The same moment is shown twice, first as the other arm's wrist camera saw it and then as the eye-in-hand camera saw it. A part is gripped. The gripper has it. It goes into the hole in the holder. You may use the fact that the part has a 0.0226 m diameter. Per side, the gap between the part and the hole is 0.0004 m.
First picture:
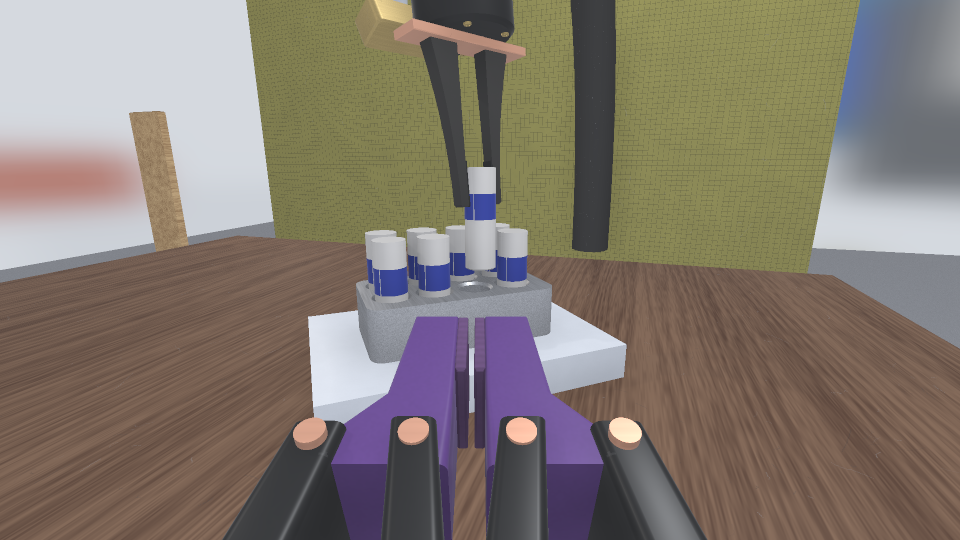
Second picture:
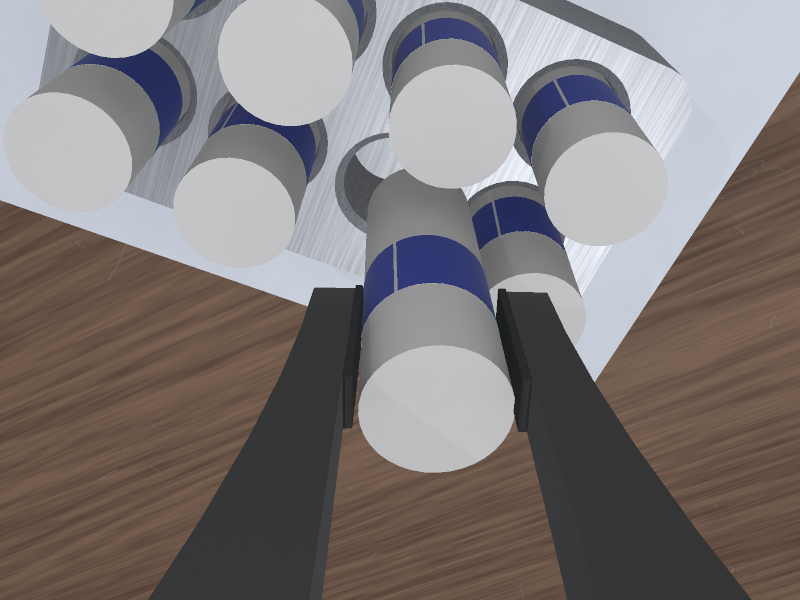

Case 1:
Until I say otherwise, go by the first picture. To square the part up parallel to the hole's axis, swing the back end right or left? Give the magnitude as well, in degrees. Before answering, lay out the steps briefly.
Tip at [480, 267]
50 mm back along its center line: [480, 200]
If it were straight, that would be at [480, 200]
The difference has a component of 0.1 px left
At about 1.39 px/mm, that's 0.1 / 1.39 = 0.1 mm
Its back end leans asin(0.1 / 50) = 0° that way
Answer: 0°
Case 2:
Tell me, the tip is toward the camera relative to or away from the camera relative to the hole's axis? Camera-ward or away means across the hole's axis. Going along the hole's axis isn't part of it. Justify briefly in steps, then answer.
The first picture: tip at [480, 267], hole at [474, 286]
The second picture: tip at [418, 213], hole at [392, 188]
Let g be the gap along the axis, d the offset away from the first picture's camera, and s the offset to the right in the first picture
s ≈ 4.5 mm
In the first picture it looks 14.0 mm out along the axis: 0.96 g + 0.29 d = 14.0
In the second picture it looks 5.2 mm out along the axis: 0.4 g - 0.7 d + 0.6 s = 5.2
Solving: g = 13.4 mm, d = 4.1 mm
Answer: Away
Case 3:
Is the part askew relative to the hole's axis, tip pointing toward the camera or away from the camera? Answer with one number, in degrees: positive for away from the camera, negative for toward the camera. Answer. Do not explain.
-3
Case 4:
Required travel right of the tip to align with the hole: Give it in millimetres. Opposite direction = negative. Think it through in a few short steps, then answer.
Tip at [480, 267], hole at [474, 286]
Gap along the axis ≈ 13.5 mm
Pushed straight in, it lands at [480, 285]
Its miss has a component of 6.0 px right
Scale that way ≈ 1.34 px/mm
Offset = 6.0 / 1.34 = 4.5 mm
Answer: -4.5
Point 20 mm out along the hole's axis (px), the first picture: [474, 260]
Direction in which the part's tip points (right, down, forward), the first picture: [0.01, 0.98, 0.20]
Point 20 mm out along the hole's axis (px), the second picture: [390, 225]
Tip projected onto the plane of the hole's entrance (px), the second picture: [417, 189]
